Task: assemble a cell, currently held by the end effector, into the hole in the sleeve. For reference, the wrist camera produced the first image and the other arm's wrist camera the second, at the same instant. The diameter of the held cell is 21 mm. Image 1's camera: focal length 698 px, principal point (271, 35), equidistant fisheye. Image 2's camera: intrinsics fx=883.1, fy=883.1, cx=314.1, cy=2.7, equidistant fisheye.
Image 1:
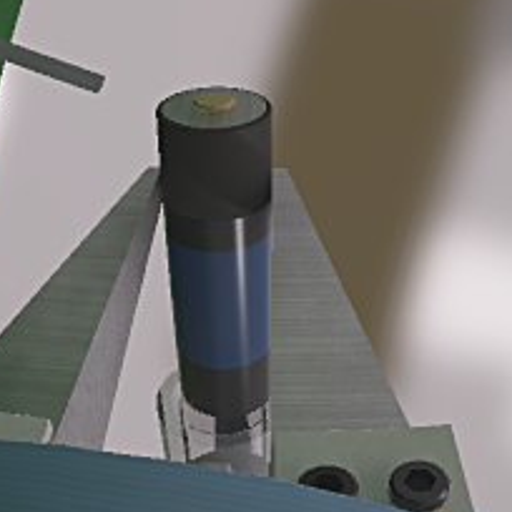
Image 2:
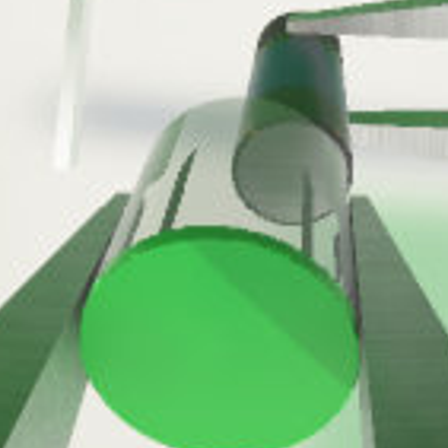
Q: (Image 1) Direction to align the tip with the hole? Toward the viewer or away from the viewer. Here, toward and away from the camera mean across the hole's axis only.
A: away
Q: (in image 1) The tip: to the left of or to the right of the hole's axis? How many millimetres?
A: right, 1.2 mm
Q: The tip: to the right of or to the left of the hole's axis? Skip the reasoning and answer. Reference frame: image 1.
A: right
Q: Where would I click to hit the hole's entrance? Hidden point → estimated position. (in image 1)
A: (222, 398)
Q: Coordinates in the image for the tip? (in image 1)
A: (226, 386)
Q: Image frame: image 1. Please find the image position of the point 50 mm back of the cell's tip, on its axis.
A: (217, 202)
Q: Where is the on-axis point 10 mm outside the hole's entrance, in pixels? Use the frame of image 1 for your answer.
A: (220, 370)
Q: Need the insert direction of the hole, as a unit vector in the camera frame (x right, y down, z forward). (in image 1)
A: [0.00, 0.96, 0.29]
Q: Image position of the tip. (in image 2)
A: (292, 173)
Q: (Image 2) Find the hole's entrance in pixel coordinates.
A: (244, 192)
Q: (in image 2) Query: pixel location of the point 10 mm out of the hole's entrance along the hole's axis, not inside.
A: (248, 166)
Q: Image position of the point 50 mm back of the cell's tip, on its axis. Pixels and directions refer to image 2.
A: (297, 78)
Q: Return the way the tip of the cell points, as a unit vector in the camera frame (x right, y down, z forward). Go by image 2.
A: [0.00, 0.25, -0.97]
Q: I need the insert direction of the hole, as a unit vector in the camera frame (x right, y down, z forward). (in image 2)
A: [0.00, 0.25, -0.97]
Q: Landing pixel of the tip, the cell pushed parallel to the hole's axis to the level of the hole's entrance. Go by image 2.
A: (290, 205)
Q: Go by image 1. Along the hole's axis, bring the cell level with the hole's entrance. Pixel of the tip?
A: (228, 419)
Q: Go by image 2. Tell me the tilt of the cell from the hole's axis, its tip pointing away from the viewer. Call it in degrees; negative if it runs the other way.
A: 0
